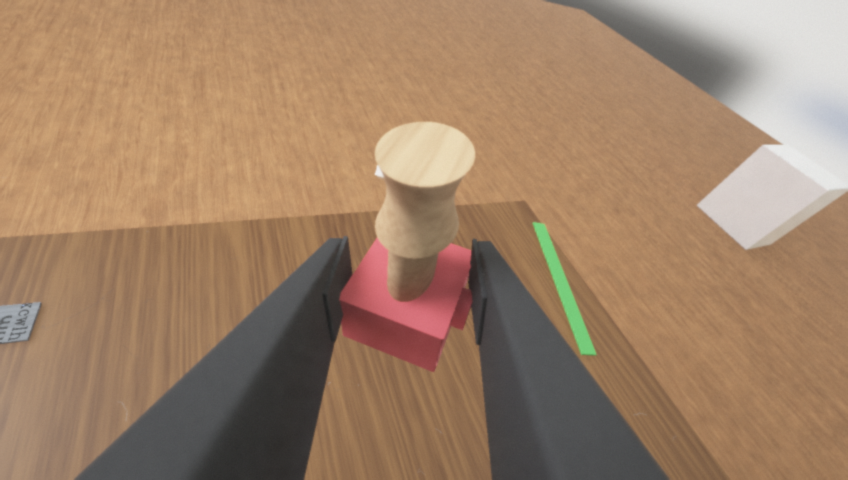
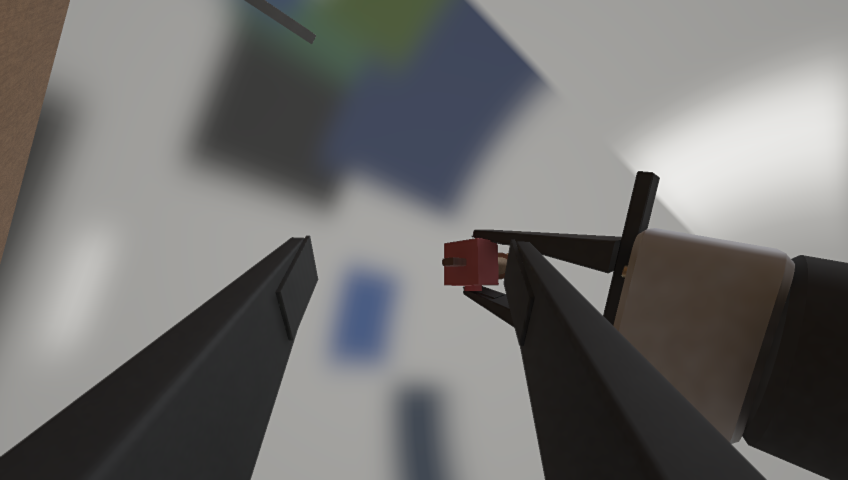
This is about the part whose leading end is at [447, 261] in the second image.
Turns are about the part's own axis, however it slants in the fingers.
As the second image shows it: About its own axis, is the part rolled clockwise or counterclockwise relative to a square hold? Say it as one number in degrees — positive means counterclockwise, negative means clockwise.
19.3
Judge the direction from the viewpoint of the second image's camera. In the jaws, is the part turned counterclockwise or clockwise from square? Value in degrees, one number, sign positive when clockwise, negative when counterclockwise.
-19.3
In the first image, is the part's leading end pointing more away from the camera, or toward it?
away
